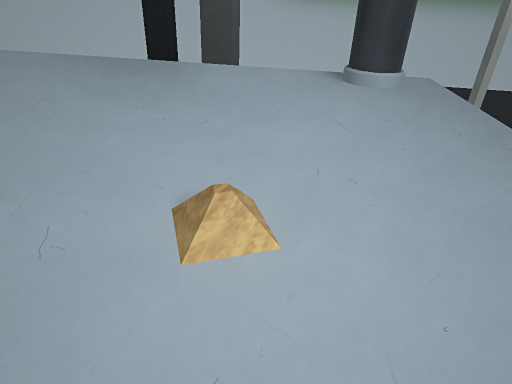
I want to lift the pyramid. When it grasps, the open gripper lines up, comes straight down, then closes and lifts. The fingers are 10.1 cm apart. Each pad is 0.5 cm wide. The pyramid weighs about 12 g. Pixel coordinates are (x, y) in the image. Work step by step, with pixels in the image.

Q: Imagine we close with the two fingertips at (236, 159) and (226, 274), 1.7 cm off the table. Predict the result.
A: Way in: clear.
The fingers overlap it by 0.7 cm from their tips.
They meet a corner or a slope.
That's too steep for friction to hold.
Answer: It slips out of the fingers as they lift.
